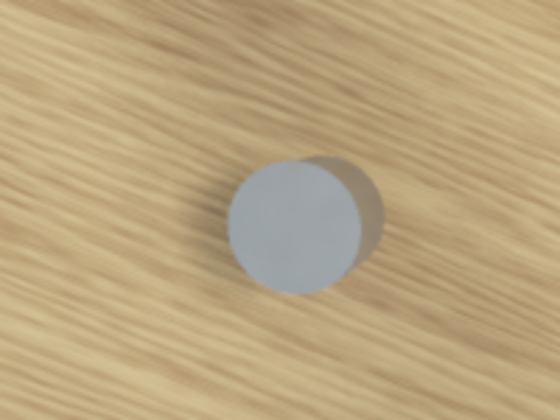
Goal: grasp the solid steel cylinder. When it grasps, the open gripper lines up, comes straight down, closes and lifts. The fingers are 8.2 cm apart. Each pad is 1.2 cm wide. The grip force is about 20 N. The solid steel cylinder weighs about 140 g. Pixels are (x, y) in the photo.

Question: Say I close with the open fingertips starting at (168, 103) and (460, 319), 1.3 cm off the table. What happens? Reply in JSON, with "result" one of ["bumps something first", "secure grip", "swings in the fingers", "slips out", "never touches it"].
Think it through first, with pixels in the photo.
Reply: Way in: clear.
The fingers overlap it by 1.4 cm from their tips.
Width at the pads: 2.8 cm
Once gripped, the pads press on it head-on.
Weight: about 140 g
Center of mass: (310, 221), 0.2 cm horizontally from the middle of where it's gripped
The pads can hold that.
Answer: {"result": "secure grip"}
